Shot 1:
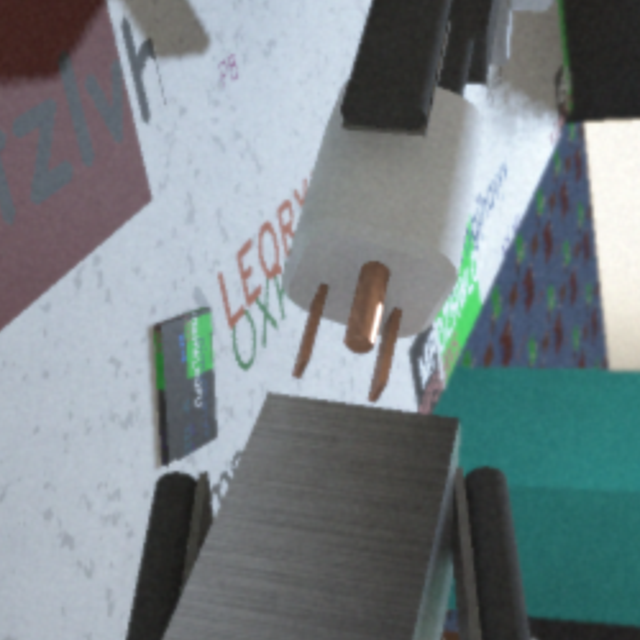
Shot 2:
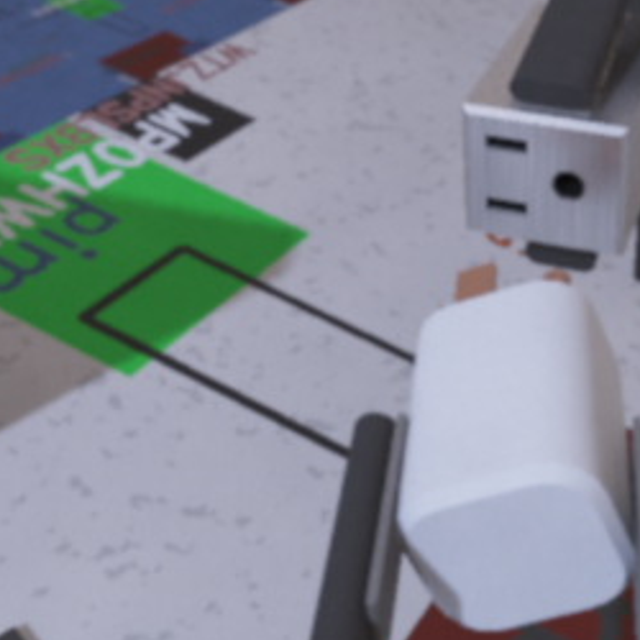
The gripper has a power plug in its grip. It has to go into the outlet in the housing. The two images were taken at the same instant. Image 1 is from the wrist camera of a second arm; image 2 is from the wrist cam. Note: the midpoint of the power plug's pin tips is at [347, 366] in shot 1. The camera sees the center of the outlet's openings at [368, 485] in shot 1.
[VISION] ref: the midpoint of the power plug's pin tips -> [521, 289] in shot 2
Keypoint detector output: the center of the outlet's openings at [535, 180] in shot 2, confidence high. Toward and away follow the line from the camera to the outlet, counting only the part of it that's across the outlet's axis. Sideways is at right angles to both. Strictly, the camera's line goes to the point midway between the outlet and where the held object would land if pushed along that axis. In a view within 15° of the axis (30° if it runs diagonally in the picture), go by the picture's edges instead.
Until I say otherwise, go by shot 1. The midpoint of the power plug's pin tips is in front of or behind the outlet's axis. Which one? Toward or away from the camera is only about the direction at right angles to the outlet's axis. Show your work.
Shot 1: tip at [347, 366], outlet at [368, 485]
Shot 2: tip at [521, 289], outlet at [535, 180]
Let g be the gap along the axis, d the offset away from shot 1's camera, and s the offset to the right in shot 1
s ≈ -8.3 mm
In shot 1 it looks 16.1 mm out along the axis: 0.73 g - 0.69 d - 0.02 s = 16.1
In shot 2 it looks 16.3 mm out along the axis: 0.59 g + 0.49 d - 0.64 s = 16.3
Solving: g = 20.1 mm, d = -1.8 mm
Final answer: In front
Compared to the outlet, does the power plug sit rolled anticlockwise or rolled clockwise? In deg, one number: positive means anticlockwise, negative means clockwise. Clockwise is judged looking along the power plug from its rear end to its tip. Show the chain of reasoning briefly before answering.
Across its tip, its midline runs from [303, 351] to [391, 380]
Matched to the outlet, that would run from [302, 360] to [393, 371]
So it's rolled about 20° anticlockwise
Final answer: 20
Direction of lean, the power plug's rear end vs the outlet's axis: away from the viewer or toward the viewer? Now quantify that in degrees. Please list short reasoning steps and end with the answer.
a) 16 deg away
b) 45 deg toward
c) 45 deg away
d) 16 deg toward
Tip at [347, 366]
30 mm back along its center line: [381, 218]
If it were straight, that would be at [385, 256]
The difference has a component of 38.6 px toward the viewer
At about 4.73 px/mm, that's 38.6 / 4.73 = 8.2 mm
Its rear end leans asin(8.2 / 30) = 16° that way, so its tip points away from the viewer
Final answer: d
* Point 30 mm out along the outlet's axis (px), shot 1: [407, 351]
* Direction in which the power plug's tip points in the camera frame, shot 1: [-0.17, 0.72, -0.67]
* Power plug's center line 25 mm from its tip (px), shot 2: [520, 400]
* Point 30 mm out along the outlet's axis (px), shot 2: [479, 283]
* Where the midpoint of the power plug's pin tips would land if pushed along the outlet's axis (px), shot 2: [555, 220]
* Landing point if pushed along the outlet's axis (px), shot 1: [315, 458]
